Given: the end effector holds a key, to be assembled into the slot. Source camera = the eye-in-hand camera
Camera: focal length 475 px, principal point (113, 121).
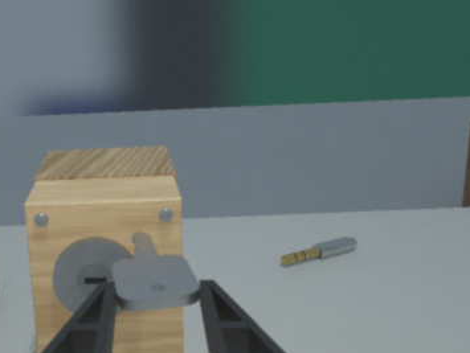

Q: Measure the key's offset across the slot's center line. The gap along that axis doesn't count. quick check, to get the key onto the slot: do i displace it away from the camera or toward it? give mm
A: away from the camera, 17.9 mm
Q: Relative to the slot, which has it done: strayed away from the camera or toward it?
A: toward
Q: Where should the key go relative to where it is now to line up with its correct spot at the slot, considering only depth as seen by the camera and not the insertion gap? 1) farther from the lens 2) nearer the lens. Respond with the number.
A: 1
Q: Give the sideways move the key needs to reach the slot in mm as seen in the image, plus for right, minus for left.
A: -14.0 mm
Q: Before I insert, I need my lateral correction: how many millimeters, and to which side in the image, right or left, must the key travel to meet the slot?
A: 14.0 mm, left
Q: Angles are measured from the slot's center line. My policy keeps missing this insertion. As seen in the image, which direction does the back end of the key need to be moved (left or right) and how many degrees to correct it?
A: Left, 6 degrees
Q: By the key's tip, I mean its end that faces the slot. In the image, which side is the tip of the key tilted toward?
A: Left
